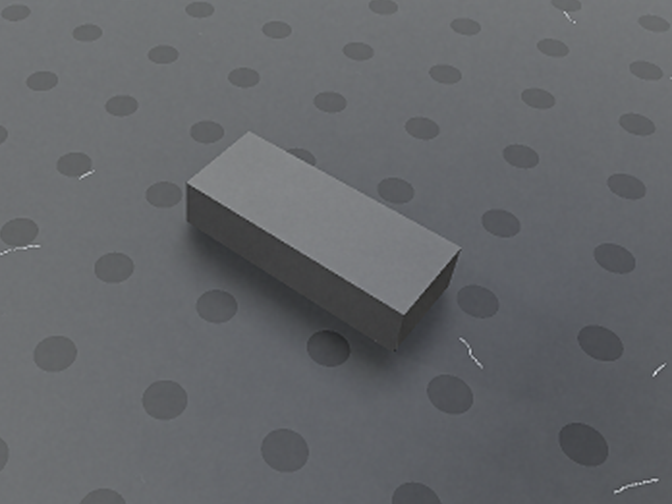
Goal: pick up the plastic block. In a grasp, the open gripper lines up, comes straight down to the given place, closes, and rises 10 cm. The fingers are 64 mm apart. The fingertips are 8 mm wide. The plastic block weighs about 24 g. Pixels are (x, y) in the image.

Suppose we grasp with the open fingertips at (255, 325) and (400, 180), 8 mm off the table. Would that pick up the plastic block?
Yes.
